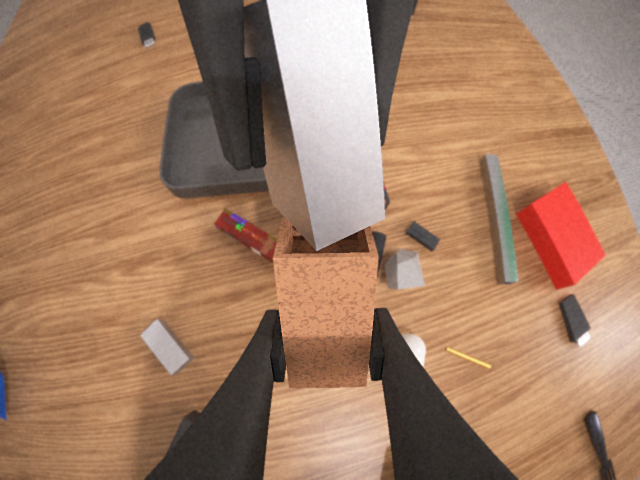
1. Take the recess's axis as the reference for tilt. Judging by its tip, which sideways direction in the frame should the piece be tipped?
Left
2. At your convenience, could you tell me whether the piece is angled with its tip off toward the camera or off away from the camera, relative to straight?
Away
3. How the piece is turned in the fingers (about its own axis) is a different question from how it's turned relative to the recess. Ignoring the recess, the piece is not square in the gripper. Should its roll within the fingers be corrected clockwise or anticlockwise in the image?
Clockwise
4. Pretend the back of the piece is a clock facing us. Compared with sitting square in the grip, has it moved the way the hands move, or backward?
It has moved backward, 1.7°.
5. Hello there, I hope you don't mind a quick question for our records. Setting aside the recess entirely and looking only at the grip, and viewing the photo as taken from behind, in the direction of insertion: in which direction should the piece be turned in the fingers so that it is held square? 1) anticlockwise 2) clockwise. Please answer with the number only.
2
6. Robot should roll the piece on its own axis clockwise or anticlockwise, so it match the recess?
clockwise
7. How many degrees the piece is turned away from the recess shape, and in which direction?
28.5° counterclockwise
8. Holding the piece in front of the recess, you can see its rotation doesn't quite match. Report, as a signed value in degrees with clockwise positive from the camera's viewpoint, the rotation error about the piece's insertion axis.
-28.5 degrees
